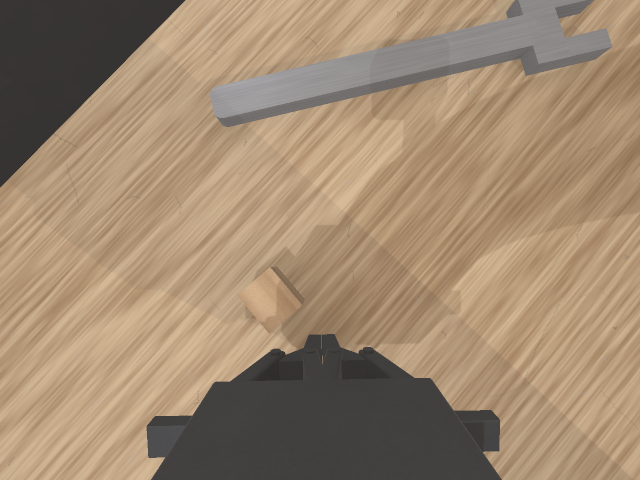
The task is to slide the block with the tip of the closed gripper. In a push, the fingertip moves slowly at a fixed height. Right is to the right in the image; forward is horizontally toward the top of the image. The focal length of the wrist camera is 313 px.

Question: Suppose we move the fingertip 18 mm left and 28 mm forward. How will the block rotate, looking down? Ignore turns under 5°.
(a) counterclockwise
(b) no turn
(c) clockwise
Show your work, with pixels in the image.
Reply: The push goes from [321, 351] to [287, 297].
In the image, it goes mostly up.
The center of mass is at [273, 297].
The push's line passes right of the center of mass.
Pushing up, right of the center of mass, turns it counterclockwise.
Answer: a

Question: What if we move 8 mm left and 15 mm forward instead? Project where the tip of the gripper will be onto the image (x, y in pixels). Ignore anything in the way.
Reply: [306, 322]

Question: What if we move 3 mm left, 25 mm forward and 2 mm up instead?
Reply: [315, 304]

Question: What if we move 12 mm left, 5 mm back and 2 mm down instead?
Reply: [299, 361]

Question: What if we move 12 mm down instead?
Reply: [321, 345]
